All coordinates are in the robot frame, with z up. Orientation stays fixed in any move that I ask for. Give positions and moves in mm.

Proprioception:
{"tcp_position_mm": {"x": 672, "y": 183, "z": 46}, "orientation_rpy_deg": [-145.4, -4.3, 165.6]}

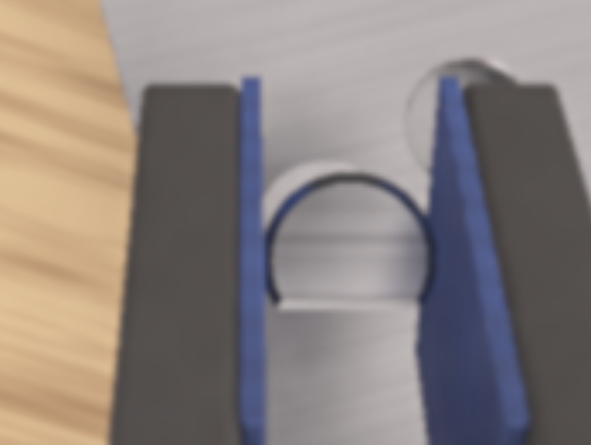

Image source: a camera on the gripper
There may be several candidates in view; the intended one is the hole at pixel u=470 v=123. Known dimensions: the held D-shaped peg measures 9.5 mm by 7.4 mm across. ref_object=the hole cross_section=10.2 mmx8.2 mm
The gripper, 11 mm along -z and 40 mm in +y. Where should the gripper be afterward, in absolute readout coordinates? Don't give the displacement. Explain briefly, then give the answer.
Now at {"x": 672, "y": 183, "z": 46}
Move by {"x": 0, "y": 40, "z": -11}
x: 672 + 0 = 672
y: 183 + 40 = 223
z: 46 - 11 = 35
Final answer: {"x": 672, "y": 223, "z": 35}
